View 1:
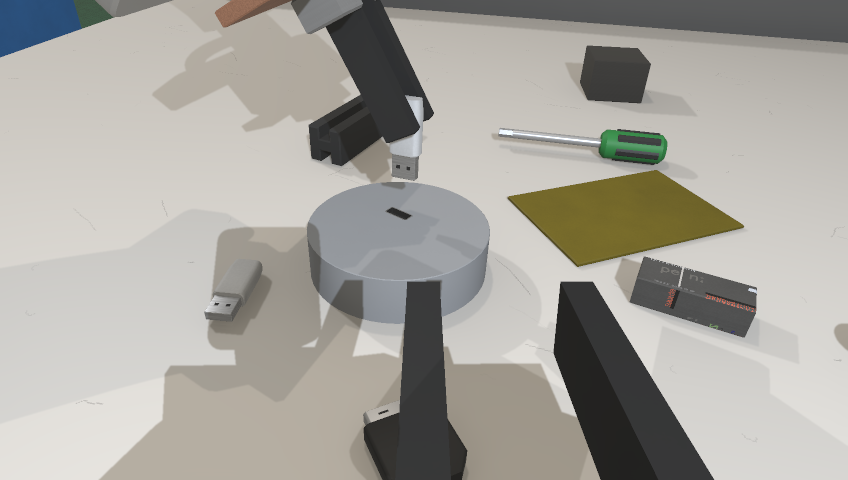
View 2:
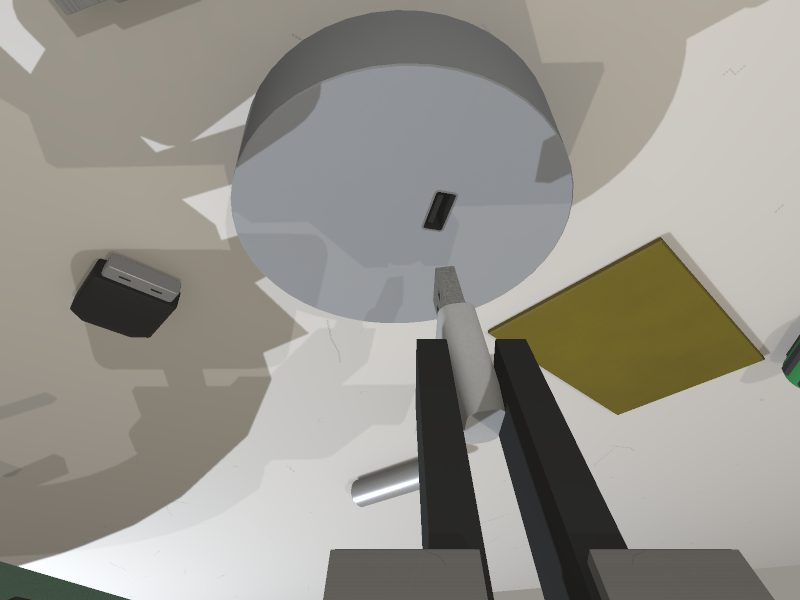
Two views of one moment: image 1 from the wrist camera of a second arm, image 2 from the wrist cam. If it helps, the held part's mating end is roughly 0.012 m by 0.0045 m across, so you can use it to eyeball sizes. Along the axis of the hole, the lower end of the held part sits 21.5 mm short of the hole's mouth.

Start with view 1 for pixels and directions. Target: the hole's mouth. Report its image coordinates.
(398, 213)

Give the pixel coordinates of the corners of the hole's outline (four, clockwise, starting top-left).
(385, 211), (392, 207), (411, 215), (405, 219)

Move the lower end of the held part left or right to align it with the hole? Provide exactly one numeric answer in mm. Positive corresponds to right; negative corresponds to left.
-3

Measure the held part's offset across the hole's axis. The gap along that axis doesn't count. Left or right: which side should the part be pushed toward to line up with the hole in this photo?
left

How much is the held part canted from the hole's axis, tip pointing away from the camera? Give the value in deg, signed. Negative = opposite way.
-6

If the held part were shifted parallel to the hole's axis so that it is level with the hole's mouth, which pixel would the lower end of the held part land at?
(404, 215)

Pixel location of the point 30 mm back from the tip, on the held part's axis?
(406, 115)

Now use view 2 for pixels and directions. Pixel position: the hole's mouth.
(439, 211)

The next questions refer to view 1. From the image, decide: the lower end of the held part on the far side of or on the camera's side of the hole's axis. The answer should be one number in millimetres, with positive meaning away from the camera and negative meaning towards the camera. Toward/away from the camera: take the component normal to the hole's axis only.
-2

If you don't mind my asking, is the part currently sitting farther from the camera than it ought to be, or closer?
closer

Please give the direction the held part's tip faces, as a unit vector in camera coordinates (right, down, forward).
[-0.04, 0.89, 0.46]

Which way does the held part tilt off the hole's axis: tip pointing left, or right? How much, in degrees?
Left, 1 deg

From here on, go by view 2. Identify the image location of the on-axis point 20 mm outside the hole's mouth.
(446, 269)

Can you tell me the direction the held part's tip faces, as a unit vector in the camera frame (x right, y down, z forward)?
[-0.15, -0.75, 0.64]

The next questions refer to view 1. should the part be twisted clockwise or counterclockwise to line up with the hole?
clockwise

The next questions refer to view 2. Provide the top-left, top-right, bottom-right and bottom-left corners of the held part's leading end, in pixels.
(435, 267), (454, 264), (450, 298), (432, 300)

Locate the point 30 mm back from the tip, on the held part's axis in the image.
(473, 391)

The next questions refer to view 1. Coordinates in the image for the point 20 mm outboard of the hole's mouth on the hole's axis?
(399, 178)

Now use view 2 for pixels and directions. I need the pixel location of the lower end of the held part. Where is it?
(443, 283)

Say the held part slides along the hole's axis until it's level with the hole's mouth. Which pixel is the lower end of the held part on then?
(435, 221)

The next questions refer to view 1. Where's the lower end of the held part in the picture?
(404, 177)
